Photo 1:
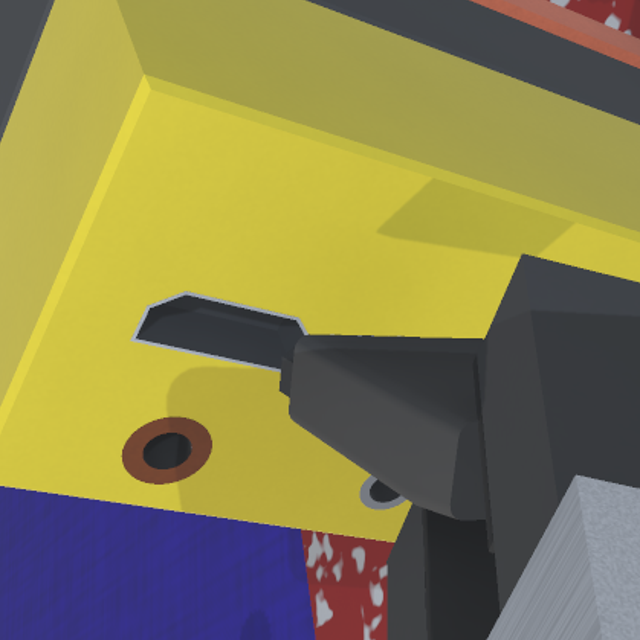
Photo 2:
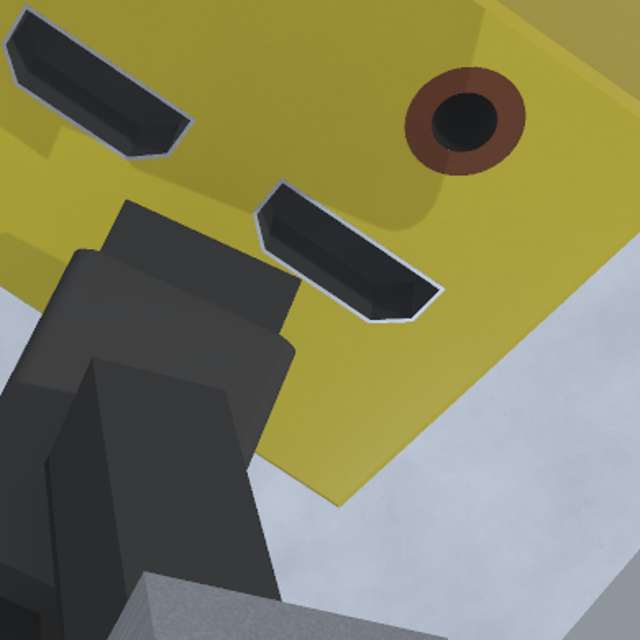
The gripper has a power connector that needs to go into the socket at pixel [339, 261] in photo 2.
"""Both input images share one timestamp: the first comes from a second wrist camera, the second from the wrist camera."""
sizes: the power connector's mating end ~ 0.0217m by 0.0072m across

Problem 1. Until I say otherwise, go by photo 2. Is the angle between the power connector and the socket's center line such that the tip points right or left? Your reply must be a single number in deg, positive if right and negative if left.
8
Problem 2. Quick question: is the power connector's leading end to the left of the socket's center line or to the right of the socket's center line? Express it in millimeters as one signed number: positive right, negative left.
-15.0
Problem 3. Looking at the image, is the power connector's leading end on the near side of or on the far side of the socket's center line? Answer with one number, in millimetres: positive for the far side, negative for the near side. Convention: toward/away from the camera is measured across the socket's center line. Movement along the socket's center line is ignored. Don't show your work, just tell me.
-1.5
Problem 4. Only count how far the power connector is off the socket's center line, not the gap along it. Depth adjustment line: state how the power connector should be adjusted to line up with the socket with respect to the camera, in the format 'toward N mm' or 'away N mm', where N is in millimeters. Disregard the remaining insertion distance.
away 1.5 mm
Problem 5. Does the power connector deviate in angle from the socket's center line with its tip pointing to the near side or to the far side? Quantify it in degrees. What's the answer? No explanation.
25° to the near side
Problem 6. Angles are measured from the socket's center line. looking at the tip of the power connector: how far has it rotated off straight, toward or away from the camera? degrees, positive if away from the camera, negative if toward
-25°
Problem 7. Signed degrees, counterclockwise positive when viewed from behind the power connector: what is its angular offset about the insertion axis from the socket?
+12
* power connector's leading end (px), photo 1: (361, 362)
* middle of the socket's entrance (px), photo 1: (229, 332)
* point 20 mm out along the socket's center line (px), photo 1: (267, 437)
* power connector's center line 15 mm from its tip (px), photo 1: (414, 391)
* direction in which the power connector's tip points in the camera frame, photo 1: [-0.42, -0.24, 0.87]
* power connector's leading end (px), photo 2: (205, 254)
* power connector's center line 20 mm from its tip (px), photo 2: (140, 393)
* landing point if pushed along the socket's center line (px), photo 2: (215, 224)
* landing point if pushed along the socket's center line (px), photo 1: (343, 325)
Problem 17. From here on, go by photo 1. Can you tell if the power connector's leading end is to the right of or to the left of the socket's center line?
right
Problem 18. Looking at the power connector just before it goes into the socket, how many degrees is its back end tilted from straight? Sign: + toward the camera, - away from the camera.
+22°
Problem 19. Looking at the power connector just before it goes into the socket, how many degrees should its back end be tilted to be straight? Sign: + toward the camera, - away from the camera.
-22°
